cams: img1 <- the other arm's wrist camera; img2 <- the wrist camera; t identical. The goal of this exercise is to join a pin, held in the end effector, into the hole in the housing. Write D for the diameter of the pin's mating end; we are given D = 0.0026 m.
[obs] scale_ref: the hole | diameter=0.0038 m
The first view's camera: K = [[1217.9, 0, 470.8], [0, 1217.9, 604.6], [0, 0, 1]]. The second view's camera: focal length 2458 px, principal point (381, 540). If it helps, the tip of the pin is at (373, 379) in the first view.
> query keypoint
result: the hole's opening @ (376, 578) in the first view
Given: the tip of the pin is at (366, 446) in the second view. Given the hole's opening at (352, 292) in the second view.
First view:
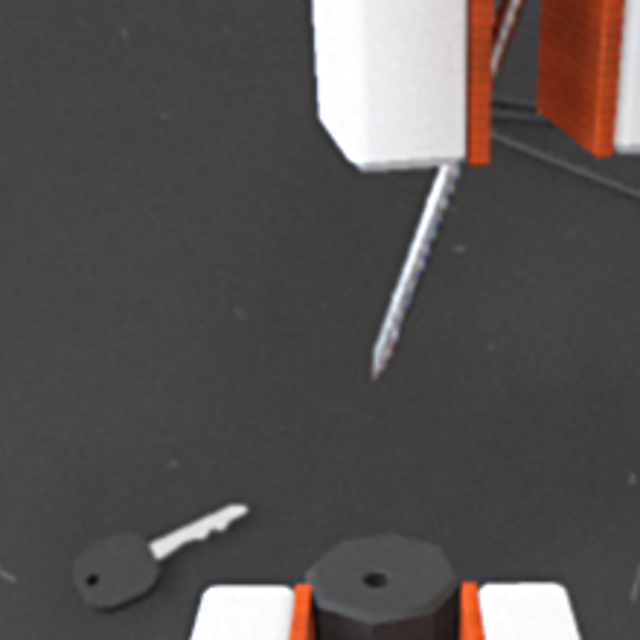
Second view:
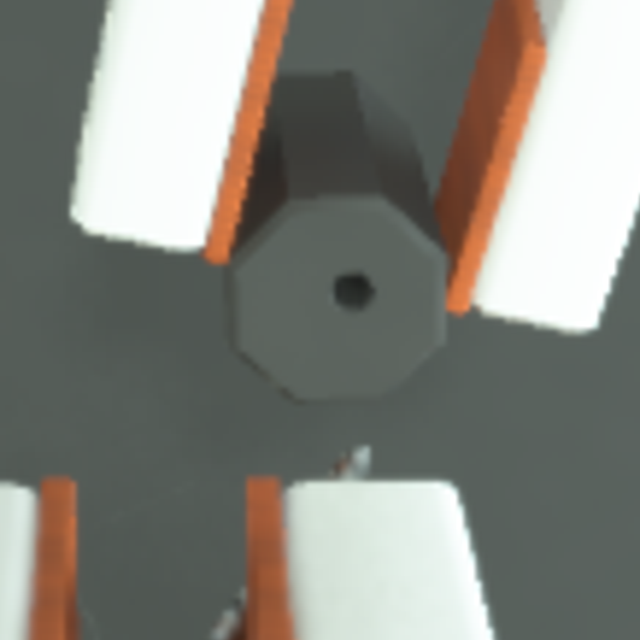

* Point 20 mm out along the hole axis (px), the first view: (371, 453)
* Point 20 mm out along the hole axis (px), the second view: (369, 381)
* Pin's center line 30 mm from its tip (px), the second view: (249, 609)
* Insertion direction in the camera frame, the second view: [-0.08, -0.48, 0.87]
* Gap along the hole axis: 29.8 mm
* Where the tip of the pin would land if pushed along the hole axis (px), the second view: (341, 306)
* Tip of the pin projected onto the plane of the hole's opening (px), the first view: (380, 572)
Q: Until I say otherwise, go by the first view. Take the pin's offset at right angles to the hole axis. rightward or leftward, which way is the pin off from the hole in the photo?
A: rightward
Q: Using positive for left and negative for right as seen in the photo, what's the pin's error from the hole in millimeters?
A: -0.6 mm
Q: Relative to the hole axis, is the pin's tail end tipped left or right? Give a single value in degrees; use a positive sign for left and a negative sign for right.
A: -21
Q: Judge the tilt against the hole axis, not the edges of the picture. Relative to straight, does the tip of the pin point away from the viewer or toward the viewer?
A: toward
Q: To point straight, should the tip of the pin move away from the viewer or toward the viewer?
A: away
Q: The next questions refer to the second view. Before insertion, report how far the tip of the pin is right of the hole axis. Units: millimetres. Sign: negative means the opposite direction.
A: -1.2
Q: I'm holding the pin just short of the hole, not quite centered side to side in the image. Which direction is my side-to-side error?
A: Leftward.
